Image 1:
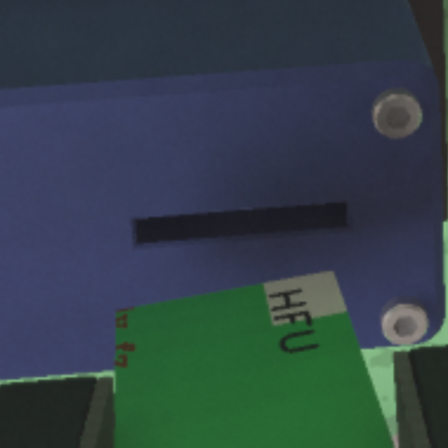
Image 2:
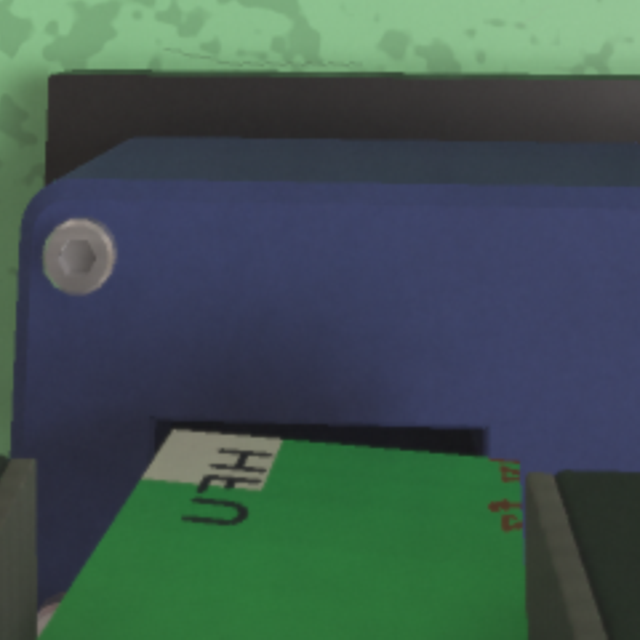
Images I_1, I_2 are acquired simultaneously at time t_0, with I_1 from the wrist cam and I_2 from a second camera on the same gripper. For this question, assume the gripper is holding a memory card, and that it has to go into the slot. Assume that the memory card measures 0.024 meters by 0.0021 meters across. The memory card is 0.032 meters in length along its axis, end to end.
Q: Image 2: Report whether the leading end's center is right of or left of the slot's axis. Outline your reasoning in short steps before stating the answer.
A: Leading end at (341, 459), slot at (318, 449)
Gap along the axis ≈ 8.4 mm
Pushed straight in, it lands at (341, 414)
Its miss has a component of 22.3 px right
Scale that way ≈ 13.07 px/mm
Offset = 22.3 / 13.07 = 1.7 mm
Answer: right
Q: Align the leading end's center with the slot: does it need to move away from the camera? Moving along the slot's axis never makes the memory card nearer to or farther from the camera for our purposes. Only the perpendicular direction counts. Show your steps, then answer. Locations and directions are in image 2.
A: Image 2: leading end at (341, 459), slot at (318, 449)
Image 1: leading end at (226, 297), slot at (242, 224)
Let g be the gap along the axis, d the offset away from image 2's camera, and s the offset to the right in image 2
s ≈ 1.7 mm
In image 2 it looks 0.5 mm out along the axis: 0.35 g + 0.94 d - 0.02 s = 0.5
In image 1 it looks 7.2 mm out along the axis: 0.59 g - 0.8 d + 0.05 s = 7.2
Solving: g = 8.5 mm, d = -2.6 mm
Answer: yes
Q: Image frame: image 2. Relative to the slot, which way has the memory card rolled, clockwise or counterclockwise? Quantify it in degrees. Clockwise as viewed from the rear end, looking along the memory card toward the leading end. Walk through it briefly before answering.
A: Across its leading end, its midline runs from (174, 443) to (519, 475)
Matched to the slot, that would run from (174, 443) to (519, 475)
So it's rolled about 0°
Answer: 0 degrees
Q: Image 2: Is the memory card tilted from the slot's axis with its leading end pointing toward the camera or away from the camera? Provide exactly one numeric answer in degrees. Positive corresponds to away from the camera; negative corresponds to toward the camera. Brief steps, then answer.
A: If it were straight, the memory card would be seen about 21° from end-on
It's seen about 26° from end-on
Its rear end leans 26 - 21 = 5° away from the camera, so its leading end points toward the camera
Answer: -5
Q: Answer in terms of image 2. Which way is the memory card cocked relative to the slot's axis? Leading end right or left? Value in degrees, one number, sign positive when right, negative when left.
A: 8
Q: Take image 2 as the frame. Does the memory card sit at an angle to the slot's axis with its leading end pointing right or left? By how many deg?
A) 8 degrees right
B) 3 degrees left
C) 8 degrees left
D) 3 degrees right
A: A
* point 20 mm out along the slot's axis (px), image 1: (239, 360)
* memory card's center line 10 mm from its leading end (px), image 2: (317, 539)
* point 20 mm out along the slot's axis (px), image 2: (311, 588)
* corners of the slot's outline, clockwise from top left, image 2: (154, 422), (484, 430), (484, 478), (153, 468)
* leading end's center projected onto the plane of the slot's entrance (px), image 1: (229, 245)
